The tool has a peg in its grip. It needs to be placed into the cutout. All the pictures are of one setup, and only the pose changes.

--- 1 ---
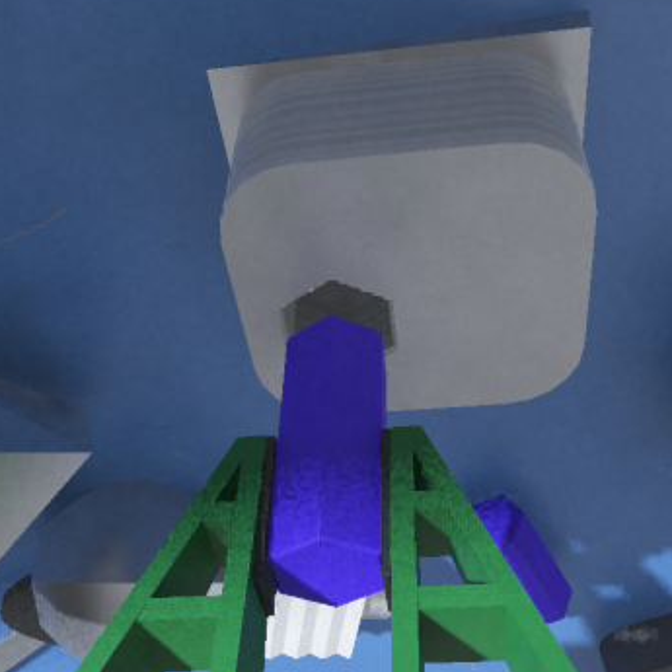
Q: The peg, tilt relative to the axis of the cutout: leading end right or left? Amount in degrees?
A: 0°
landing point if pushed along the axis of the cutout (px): (338, 330)
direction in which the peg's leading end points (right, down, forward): [0.03, -0.74, 0.67]

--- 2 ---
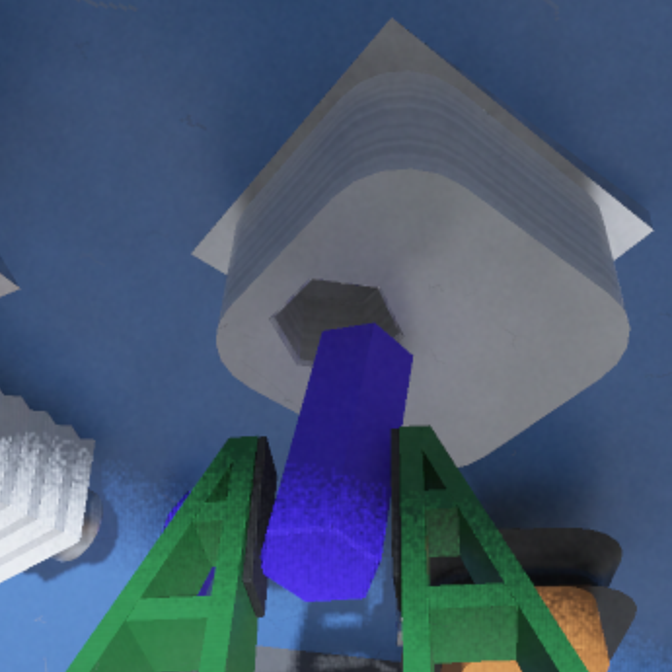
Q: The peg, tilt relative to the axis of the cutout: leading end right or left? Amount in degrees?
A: 7° right
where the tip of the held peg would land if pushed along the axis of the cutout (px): (362, 355)
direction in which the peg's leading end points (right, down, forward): [0.16, -0.68, 0.71]

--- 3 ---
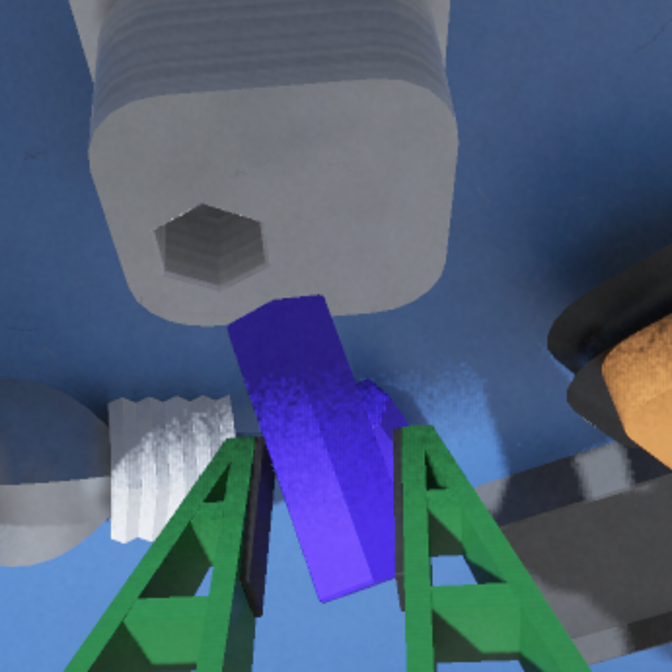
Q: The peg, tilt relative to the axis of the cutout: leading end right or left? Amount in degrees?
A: 16° left
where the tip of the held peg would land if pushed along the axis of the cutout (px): (269, 217)
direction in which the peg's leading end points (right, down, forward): [-0.33, -0.92, 0.20]

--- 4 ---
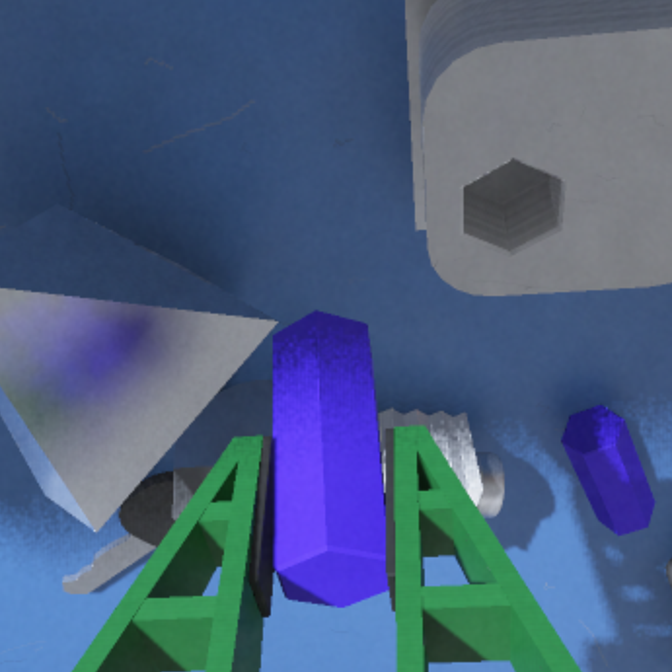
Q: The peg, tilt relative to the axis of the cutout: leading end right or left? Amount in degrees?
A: 4° left
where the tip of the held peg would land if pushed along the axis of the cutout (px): (330, 214)
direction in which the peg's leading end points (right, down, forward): [-0.04, -0.79, 0.61]

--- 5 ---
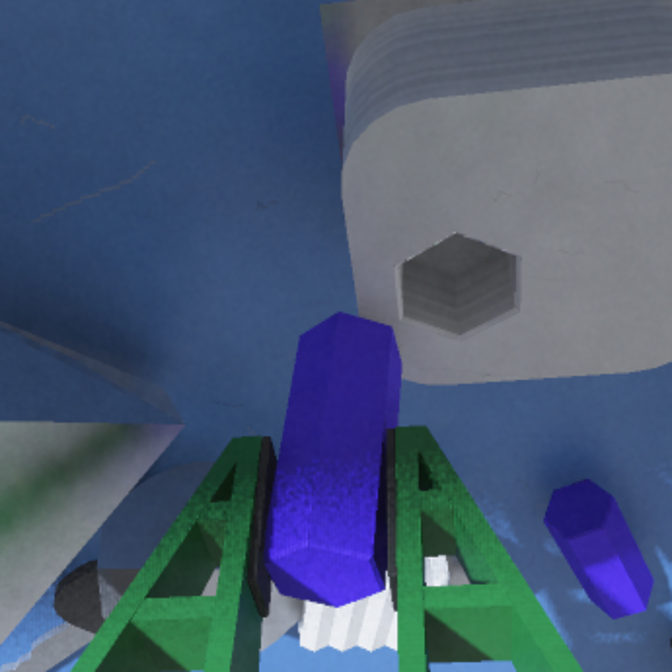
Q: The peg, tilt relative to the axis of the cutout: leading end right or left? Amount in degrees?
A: 4° right
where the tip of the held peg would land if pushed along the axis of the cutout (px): (351, 341)
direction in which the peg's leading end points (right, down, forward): [0.10, -0.77, 0.63]

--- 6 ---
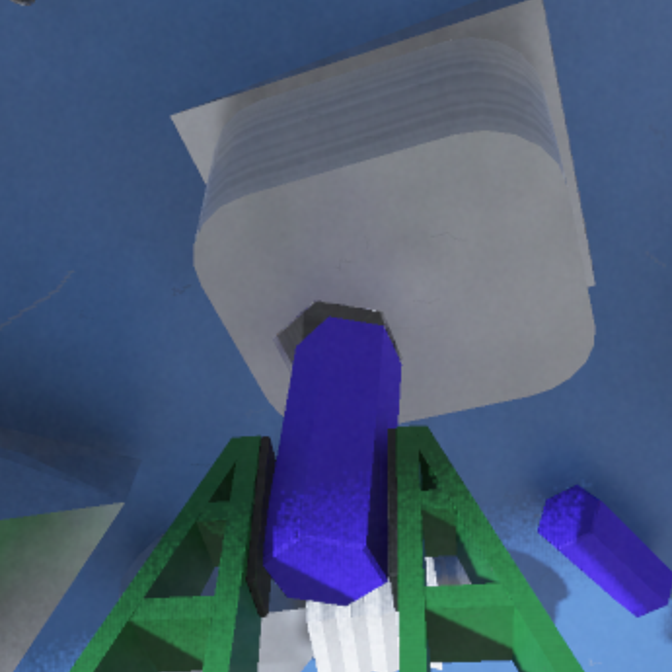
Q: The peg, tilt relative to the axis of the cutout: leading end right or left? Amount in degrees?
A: 3° right
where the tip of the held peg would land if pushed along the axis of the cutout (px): (349, 345)
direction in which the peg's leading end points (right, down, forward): [0.09, -0.74, 0.67]

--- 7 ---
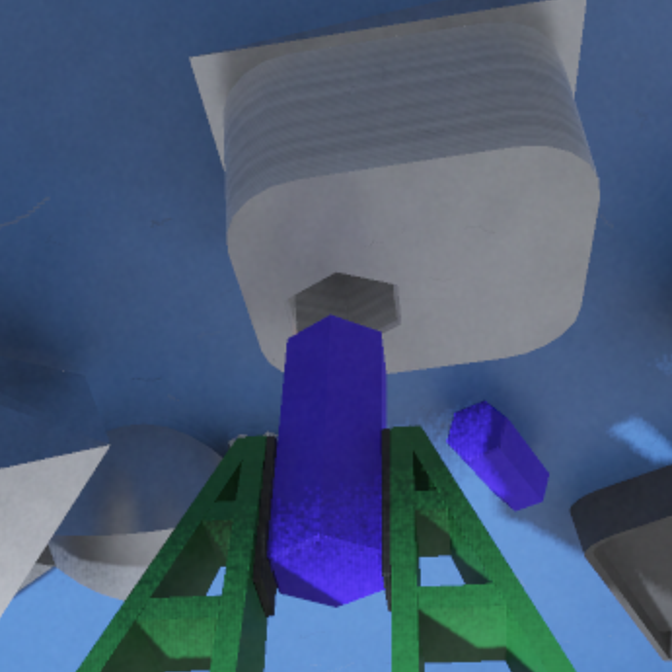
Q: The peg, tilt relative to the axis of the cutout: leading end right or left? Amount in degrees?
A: 5° right
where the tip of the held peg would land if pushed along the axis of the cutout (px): (333, 307)
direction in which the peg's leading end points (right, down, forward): [0.03, -0.74, 0.67]

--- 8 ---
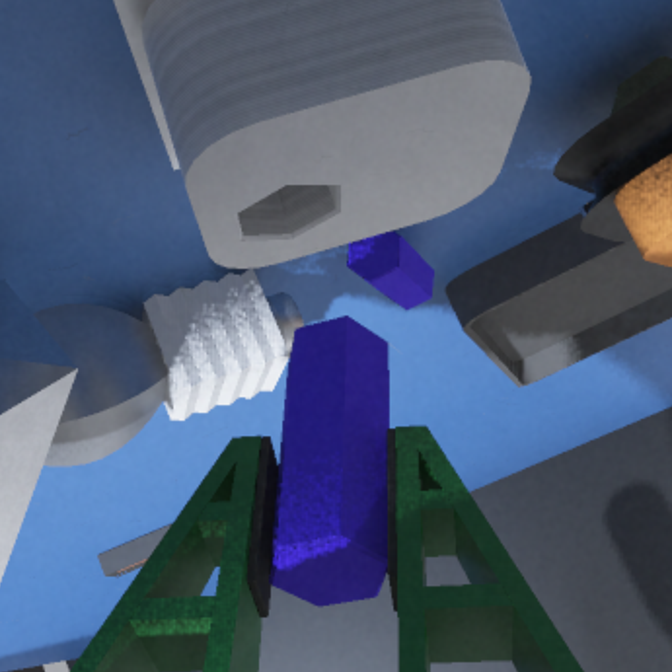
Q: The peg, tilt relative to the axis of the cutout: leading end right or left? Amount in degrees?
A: 14° right
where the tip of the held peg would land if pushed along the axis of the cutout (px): (287, 197)
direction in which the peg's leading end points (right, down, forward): [0.03, -0.74, 0.67]
